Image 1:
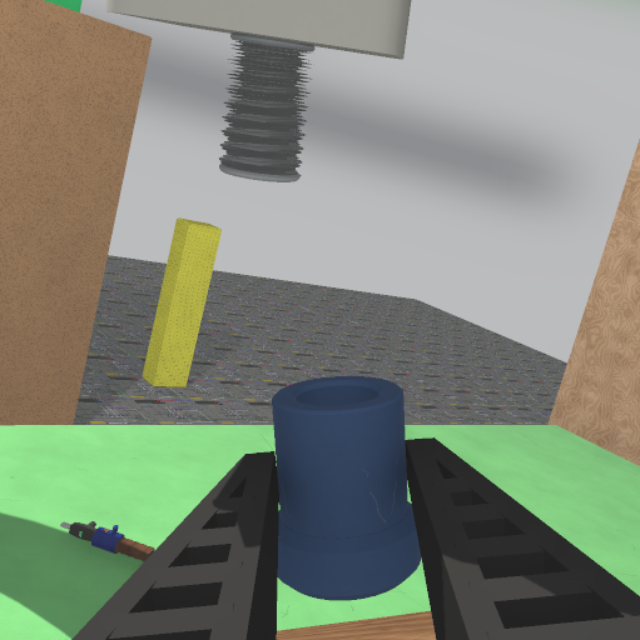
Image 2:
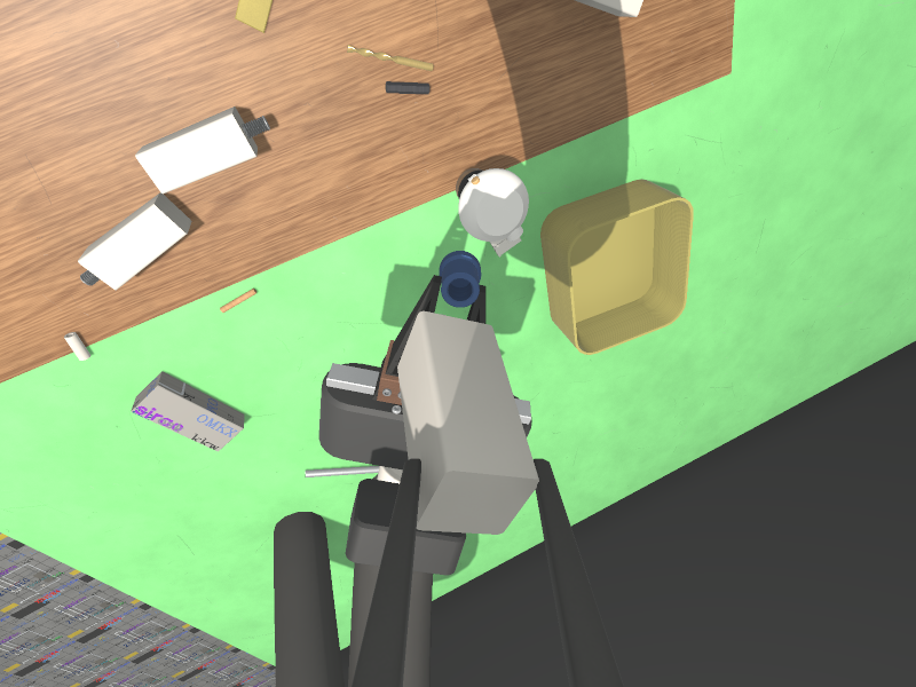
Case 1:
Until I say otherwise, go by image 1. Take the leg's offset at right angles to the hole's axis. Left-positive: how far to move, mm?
-7.9 mm
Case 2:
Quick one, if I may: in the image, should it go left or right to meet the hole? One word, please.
right
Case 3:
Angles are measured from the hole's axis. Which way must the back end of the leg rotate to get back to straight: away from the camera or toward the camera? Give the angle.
Away from the camera, 7°
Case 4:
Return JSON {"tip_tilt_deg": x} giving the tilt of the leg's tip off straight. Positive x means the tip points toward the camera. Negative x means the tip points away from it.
{"tip_tilt_deg": -7}
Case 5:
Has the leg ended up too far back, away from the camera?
No
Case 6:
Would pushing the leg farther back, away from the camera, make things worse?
No
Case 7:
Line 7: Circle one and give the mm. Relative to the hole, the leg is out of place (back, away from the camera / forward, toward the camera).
Forward, toward the camera, 2.9 mm
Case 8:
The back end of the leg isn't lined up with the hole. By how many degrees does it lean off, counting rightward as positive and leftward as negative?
+10°
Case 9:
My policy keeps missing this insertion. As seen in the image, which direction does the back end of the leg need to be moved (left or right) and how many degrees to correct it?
Left, 10 degrees
